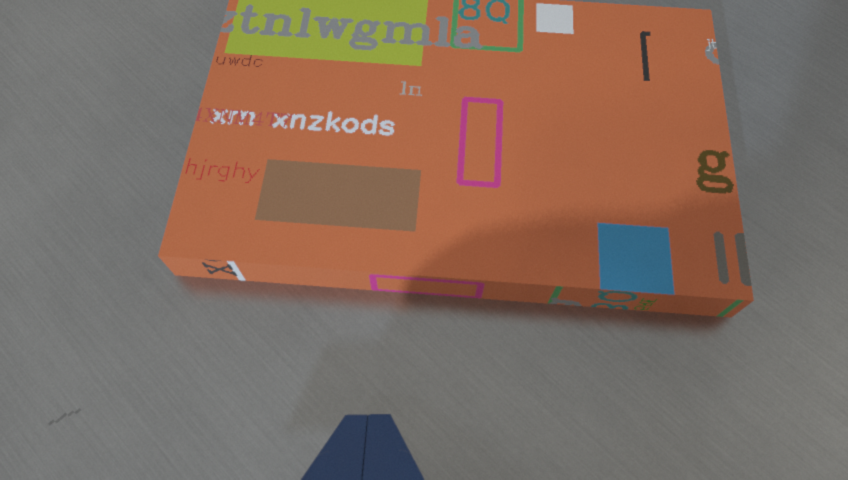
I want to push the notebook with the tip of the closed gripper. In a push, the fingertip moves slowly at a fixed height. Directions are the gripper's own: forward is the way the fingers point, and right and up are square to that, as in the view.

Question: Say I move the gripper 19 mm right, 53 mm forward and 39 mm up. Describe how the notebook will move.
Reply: It slides along with almost no turn.

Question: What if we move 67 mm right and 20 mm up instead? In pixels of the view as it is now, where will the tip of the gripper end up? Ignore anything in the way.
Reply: (702, 355)
